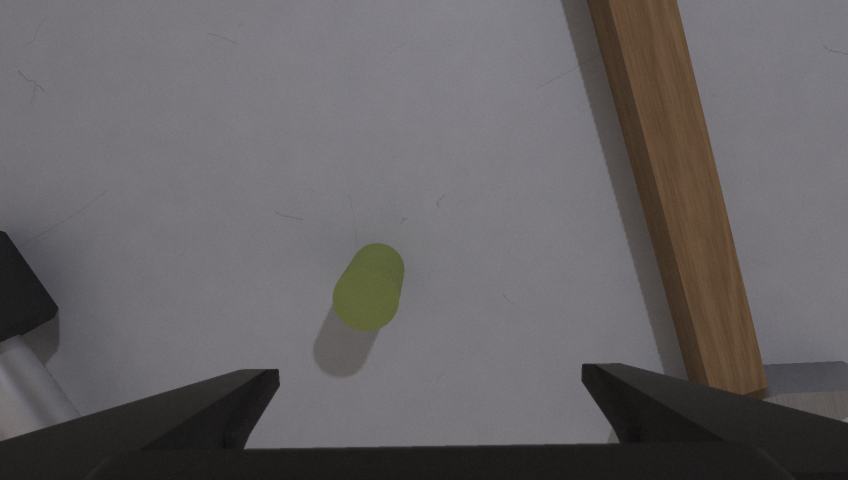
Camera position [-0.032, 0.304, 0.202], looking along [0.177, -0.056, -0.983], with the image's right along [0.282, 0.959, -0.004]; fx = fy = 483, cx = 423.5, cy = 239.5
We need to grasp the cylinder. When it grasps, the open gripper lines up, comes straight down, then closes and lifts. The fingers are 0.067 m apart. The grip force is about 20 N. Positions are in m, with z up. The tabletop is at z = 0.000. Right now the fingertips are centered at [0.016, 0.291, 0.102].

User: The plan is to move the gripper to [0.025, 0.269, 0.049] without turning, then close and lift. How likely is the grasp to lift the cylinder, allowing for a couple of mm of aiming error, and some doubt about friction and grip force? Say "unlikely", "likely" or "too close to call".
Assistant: unlikely
